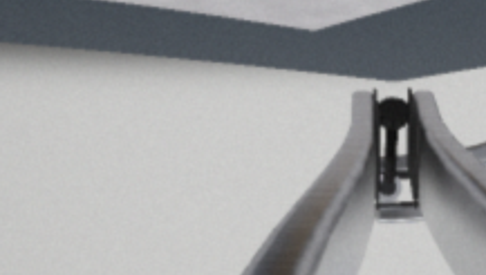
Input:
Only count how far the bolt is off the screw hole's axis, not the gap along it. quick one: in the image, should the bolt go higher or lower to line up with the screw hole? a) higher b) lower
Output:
b

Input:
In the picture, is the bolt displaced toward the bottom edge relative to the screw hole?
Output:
No

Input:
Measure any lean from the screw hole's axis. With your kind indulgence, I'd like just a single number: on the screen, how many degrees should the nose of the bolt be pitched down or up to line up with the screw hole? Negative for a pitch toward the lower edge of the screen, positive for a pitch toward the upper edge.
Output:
+35°

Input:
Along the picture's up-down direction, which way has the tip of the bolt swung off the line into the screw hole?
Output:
Downward
